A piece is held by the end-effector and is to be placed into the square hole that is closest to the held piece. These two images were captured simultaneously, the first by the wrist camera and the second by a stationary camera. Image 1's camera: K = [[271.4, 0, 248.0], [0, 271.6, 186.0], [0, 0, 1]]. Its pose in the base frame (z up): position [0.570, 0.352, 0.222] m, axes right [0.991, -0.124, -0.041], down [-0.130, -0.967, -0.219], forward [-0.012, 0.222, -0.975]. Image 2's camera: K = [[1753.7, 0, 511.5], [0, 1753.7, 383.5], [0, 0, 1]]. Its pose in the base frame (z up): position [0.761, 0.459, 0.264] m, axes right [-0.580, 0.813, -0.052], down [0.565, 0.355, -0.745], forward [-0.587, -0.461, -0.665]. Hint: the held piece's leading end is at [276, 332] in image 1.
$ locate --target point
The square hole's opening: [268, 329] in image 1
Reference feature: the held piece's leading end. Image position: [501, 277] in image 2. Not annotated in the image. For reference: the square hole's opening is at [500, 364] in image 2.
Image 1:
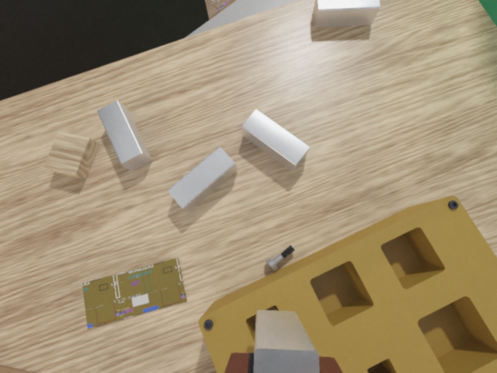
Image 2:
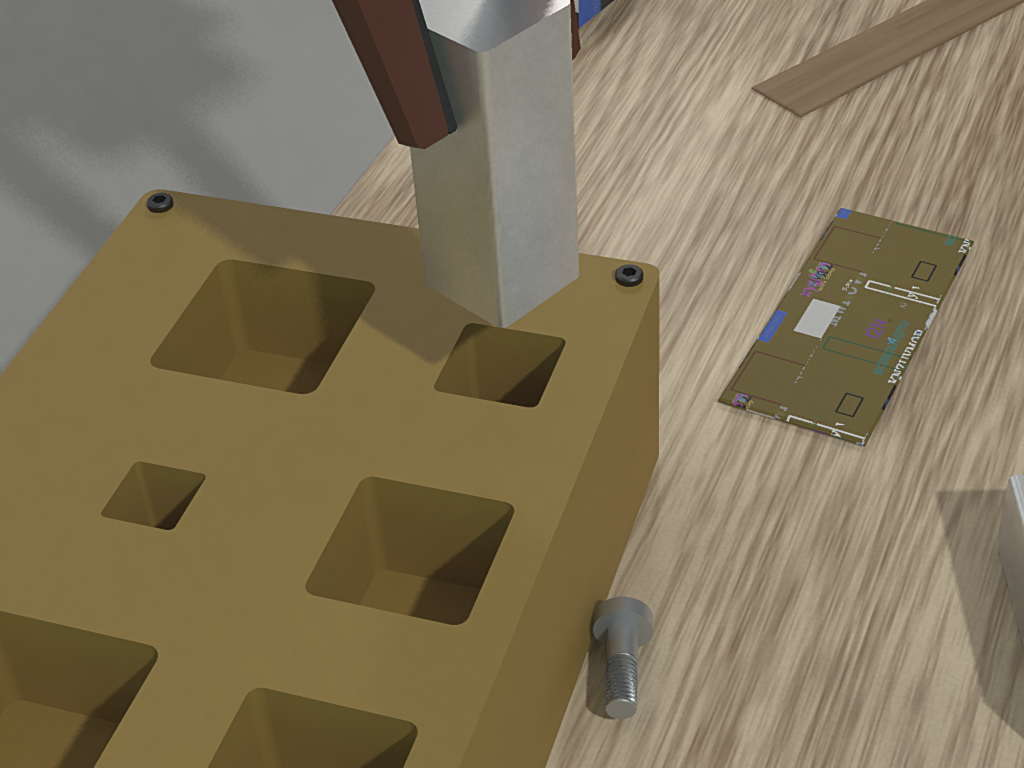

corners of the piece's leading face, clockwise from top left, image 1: [256, 309], [296, 311], [296, 355], [255, 353]
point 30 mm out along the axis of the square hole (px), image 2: [490, 235]
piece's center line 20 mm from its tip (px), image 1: [278, 346]
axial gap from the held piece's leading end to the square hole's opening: 25.2 mm
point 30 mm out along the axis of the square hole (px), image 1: [269, 347]

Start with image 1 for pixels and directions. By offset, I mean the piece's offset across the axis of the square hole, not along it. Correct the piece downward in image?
Yes
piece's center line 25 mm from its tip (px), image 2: [493, 158]
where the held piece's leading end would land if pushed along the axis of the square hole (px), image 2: [509, 385]
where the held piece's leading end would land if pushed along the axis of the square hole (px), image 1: [273, 319]

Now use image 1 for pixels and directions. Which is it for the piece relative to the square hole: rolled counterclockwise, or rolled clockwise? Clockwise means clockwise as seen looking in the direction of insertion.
clockwise

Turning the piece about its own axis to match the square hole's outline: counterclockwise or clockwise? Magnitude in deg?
26° counterclockwise
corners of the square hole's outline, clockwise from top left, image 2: [466, 321], [567, 338], [536, 409], [431, 390]
